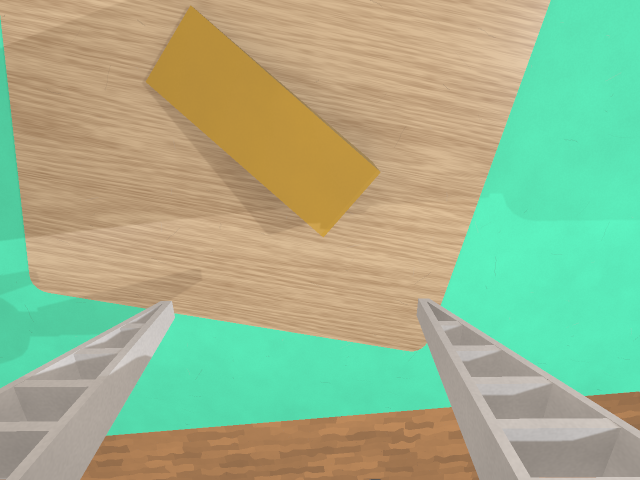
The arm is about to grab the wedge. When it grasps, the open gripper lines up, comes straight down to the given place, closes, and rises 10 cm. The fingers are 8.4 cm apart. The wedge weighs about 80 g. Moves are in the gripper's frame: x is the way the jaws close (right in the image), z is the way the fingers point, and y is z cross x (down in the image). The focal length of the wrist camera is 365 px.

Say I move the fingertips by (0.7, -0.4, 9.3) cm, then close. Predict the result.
It slips out of the fingers as they lift.

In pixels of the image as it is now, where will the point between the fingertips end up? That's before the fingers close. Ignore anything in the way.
(318, 215)

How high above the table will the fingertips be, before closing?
0.6 cm

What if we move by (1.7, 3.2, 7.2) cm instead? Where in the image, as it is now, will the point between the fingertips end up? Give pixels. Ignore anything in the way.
(336, 287)

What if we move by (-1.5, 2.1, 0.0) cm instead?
(255, 358)

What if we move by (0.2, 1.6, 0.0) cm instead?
(303, 345)

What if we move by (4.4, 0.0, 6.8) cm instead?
(388, 236)
